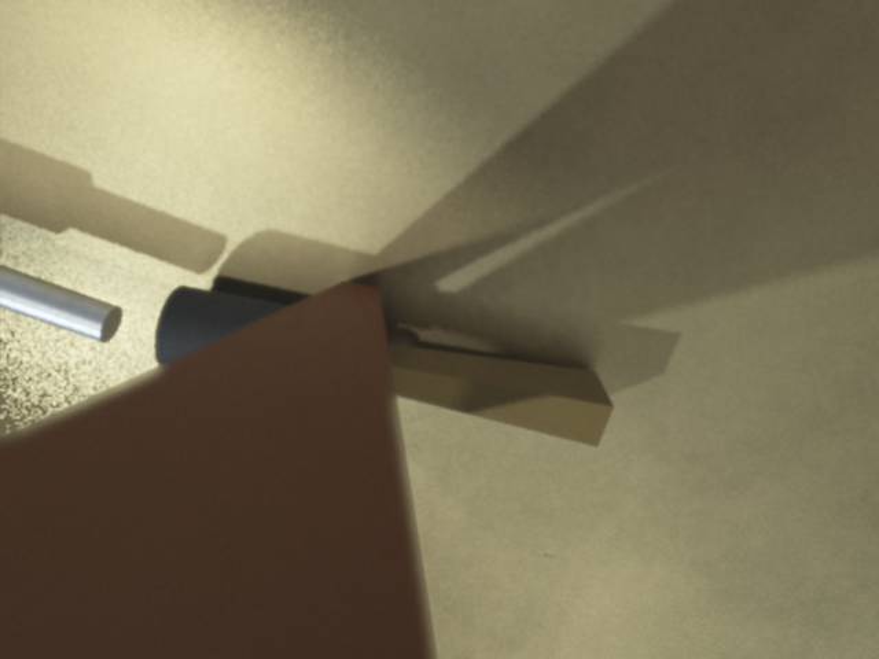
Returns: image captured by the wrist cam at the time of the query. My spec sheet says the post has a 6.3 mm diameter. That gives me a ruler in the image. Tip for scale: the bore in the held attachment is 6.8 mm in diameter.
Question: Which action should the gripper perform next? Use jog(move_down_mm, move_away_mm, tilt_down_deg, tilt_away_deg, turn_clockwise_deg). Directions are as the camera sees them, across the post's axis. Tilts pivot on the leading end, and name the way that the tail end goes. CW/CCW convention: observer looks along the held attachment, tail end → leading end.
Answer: jog(2.9, -1.9, 9, 3, 0)
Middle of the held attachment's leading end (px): [173, 327]
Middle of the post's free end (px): [111, 324]
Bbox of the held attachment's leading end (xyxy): [153, 284, 191, 369]
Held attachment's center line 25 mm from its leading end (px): [324, 355]
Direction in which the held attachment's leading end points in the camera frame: [-0.98, -0.19, -0.09]
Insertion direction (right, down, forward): [-0.93, -0.35, -0.12]
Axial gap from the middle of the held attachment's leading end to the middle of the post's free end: 8.3 mm
